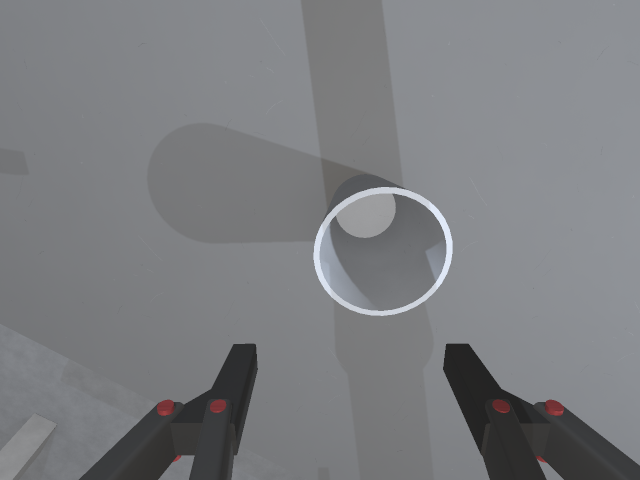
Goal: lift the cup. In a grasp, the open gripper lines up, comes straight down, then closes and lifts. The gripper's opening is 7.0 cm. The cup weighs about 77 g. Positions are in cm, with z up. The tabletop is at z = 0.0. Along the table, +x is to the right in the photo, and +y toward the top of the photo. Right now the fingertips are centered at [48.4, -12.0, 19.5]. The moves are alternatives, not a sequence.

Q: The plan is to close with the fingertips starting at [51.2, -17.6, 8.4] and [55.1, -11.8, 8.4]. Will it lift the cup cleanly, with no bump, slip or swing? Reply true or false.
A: false

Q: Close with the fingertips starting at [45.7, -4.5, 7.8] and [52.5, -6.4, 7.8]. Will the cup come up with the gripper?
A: No.

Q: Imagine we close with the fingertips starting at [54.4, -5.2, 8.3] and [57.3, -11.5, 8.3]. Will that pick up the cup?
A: No

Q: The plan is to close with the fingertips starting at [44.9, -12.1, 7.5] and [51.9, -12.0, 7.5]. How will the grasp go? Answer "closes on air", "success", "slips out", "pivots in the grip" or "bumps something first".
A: success

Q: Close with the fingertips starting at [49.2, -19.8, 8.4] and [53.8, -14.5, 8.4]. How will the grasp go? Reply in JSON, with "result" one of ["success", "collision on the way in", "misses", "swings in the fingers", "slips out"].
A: {"result": "collision on the way in"}

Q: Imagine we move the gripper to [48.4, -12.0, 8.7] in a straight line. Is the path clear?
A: Yes.
